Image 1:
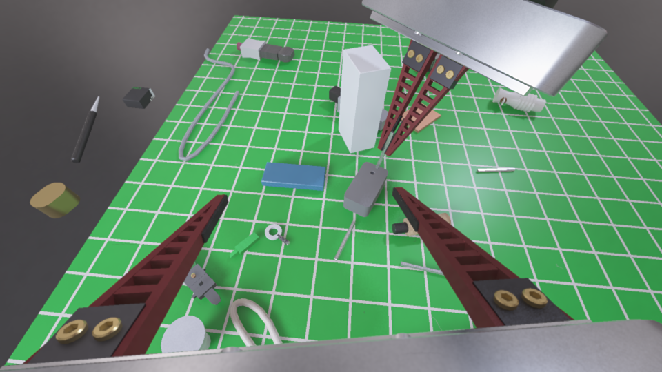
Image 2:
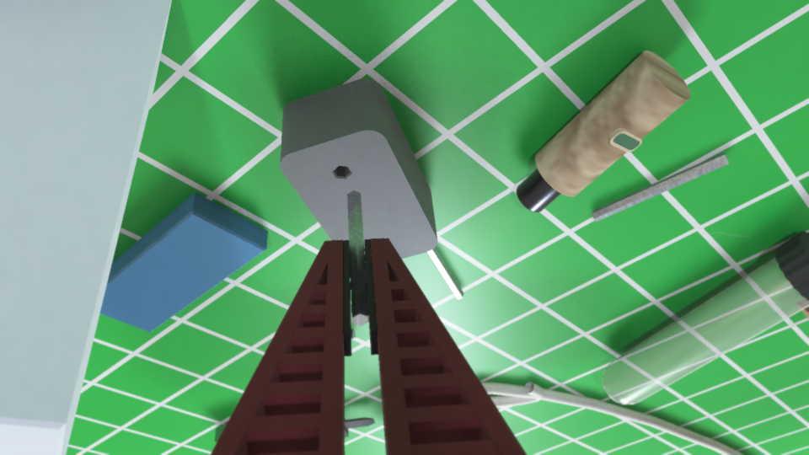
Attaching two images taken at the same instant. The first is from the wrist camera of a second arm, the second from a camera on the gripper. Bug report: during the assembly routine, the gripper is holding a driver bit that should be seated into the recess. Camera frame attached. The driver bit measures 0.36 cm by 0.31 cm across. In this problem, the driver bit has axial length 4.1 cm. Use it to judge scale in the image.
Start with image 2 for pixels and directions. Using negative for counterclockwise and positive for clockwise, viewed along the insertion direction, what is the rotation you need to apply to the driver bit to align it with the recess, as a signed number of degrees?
-19°

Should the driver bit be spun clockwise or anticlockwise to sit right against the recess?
anticlockwise

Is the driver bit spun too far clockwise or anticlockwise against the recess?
clockwise

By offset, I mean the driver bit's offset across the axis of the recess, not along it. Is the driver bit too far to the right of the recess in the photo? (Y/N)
Y

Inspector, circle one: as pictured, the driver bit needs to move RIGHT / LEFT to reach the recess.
Left

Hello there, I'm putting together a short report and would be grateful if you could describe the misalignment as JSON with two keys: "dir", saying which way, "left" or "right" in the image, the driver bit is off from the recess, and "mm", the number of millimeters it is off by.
{"dir": "right", "mm": 2.7}

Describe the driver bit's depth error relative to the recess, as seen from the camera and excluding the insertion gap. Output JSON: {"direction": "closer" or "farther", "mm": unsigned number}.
{"direction": "closer", "mm": 1.3}

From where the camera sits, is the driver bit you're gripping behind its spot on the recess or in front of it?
In front

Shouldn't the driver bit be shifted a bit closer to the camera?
No

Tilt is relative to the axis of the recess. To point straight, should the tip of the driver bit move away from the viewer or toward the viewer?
toward

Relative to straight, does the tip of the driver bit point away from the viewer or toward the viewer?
away
